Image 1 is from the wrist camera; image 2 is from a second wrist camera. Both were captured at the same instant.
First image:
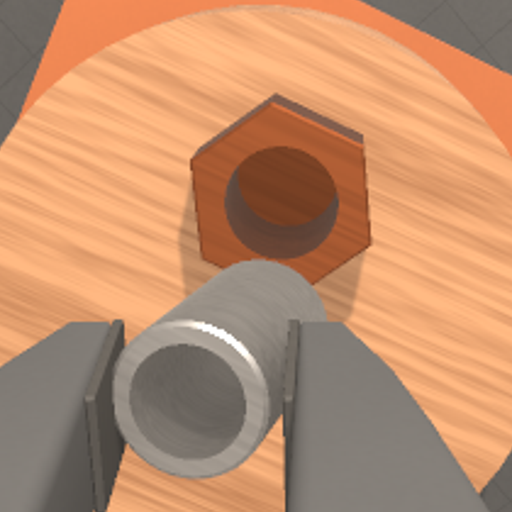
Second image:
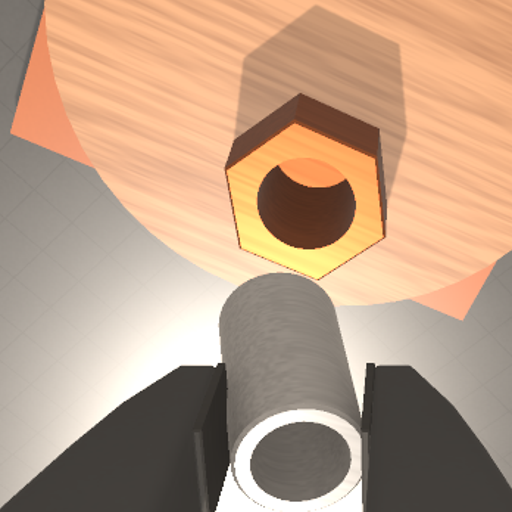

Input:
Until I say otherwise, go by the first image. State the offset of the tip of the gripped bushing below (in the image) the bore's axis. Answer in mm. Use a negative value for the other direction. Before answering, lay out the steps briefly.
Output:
Leading end at [261, 326], bore at [281, 203]
Gap along the axis ≈ 44.4 mm
Pushed straight in, it lands at [280, 239]
Its miss has a component of 36.1 px toward the bottom of the picture
Scale that way ≈ 7.33 px/mm
Offset = 36.1 / 7.33 = 4.9 mm
So: 4.9

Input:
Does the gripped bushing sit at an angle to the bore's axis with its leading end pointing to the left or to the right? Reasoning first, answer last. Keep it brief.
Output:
Leading end at [261, 326]
20 mm back along its center line: [208, 380]
If it were straight, that would be at [248, 386]
The difference has a component of 39.9 px to the left
At about 11.18 px/mm, that's 39.9 / 11.18 = 3.6 mm
Its tail end leans asin(3.6 / 20) = 10° that way, so its leading end points to the right
So: right
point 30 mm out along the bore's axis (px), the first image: [270, 250]
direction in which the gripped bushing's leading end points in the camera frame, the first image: [0.18, -0.29, 0.94]
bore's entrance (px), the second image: [306, 204]
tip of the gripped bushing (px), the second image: [278, 324]
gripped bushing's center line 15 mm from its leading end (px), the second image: [290, 396]
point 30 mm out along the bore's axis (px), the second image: [289, 301]
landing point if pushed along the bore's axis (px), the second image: [306, 174]

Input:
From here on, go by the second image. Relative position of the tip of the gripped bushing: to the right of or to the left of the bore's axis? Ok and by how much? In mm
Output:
left, 0.8 mm

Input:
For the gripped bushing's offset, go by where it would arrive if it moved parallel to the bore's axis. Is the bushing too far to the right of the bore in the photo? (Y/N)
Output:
N

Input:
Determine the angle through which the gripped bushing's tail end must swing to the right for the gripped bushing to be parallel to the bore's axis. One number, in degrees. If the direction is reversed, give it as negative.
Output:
-10
